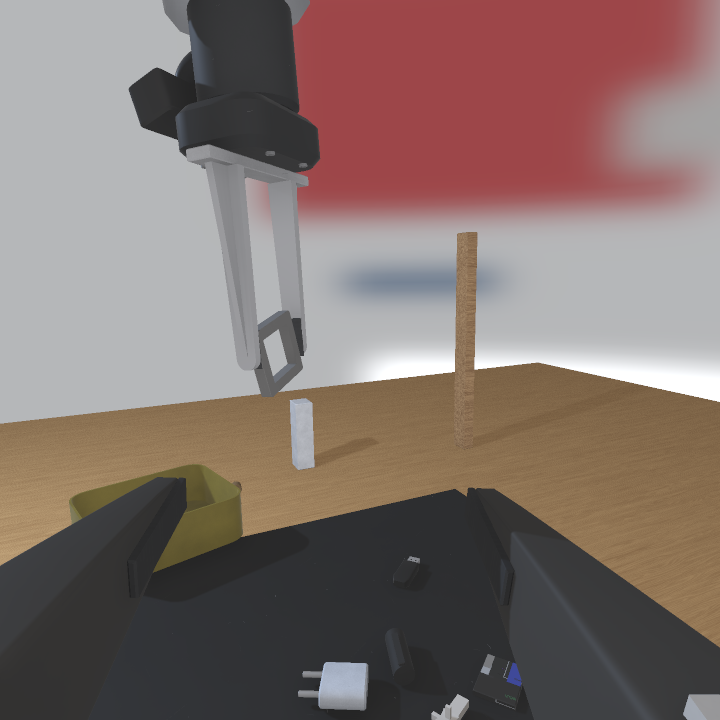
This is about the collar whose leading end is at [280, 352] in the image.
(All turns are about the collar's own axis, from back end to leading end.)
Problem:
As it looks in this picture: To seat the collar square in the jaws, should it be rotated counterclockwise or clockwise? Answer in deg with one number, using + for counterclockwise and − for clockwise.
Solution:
-15
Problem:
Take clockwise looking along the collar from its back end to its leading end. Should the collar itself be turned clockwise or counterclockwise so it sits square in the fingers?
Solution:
counterclockwise
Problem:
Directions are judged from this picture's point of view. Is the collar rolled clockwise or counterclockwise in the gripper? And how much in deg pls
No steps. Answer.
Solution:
counterclockwise, 15°
